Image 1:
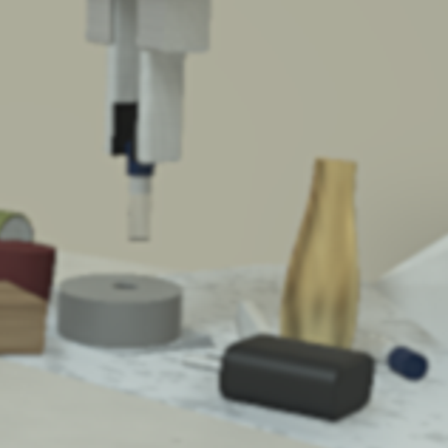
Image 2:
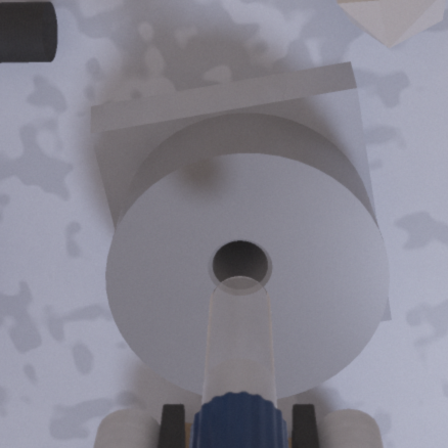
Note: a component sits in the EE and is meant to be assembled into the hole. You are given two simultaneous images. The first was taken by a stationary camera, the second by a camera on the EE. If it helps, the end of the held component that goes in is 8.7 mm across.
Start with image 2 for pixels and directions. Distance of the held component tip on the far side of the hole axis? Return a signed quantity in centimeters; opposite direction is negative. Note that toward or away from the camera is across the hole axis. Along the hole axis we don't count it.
-0.6
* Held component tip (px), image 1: (138, 239)
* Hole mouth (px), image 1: (125, 285)
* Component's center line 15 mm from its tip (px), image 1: (139, 200)
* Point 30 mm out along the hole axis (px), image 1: (127, 208)
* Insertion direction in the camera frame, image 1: [-0.02, 0.98, 0.20]
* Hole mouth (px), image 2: (240, 267)
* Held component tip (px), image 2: (240, 300)
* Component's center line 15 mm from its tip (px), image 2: (239, 371)
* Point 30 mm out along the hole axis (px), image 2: (240, 395)
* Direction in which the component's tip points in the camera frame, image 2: [0.01, -0.28, 0.96]
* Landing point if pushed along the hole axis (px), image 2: (240, 237)
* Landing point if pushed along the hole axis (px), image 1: (137, 284)
